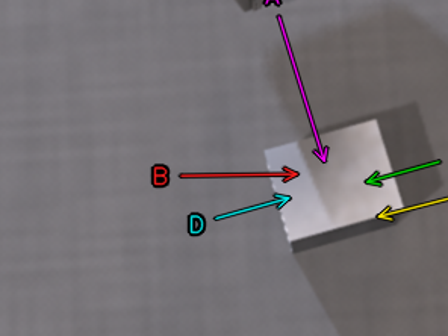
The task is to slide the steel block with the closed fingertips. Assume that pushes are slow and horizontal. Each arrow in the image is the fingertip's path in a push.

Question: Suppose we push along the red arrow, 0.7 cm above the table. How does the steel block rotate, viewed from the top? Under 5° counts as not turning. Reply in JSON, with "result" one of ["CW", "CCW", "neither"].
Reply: {"result": "CW"}
